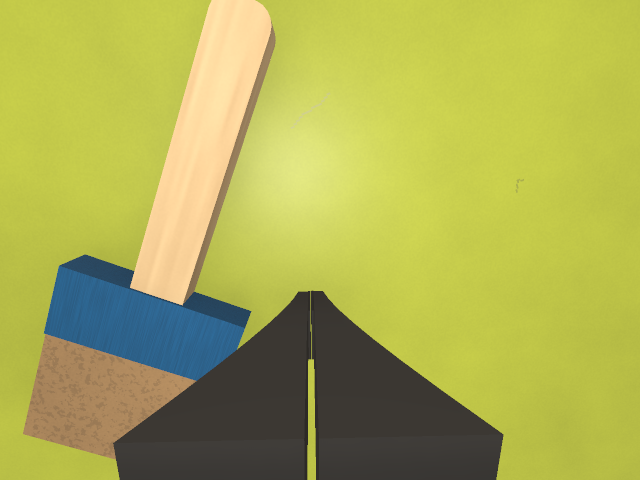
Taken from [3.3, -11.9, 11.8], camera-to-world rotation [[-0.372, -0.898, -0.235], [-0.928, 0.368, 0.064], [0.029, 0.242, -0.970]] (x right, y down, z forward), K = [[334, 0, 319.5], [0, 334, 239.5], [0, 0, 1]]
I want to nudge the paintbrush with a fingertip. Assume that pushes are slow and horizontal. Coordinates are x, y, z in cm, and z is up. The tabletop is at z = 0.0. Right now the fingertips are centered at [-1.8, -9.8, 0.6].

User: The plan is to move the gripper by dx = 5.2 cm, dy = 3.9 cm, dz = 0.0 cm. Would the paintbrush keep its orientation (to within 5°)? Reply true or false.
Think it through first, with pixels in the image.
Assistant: The push goes from [310, 312] to [144, 223].
In the image, it goes mostly left.
The center of mass is at [157, 309].
The push's line passes above the center of mass.
Pushing left, above the center of mass, turns it counterclockwise.
Answer: false
